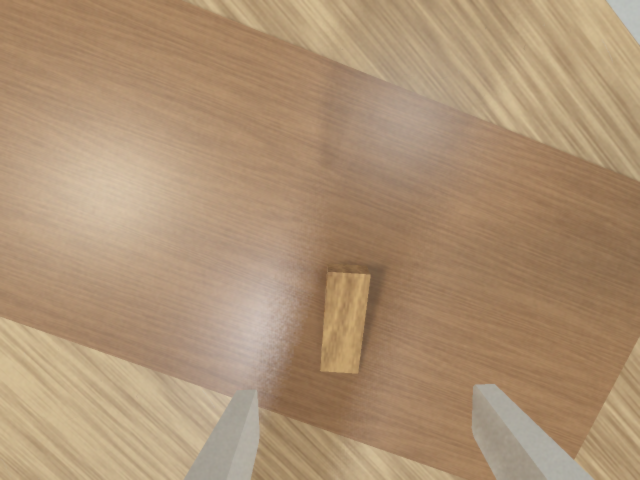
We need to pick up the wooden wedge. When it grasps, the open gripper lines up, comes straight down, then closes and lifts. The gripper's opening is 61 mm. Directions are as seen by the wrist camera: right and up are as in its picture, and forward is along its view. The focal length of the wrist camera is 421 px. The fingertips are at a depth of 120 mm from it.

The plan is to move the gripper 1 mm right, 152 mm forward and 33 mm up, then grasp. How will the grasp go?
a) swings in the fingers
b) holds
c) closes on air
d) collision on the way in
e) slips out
b

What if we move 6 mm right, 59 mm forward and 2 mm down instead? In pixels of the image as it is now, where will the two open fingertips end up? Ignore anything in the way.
(292, 360) and (436, 357)

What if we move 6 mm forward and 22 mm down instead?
(261, 479) and (465, 475)

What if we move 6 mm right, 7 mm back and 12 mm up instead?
(275, 378) and (503, 372)
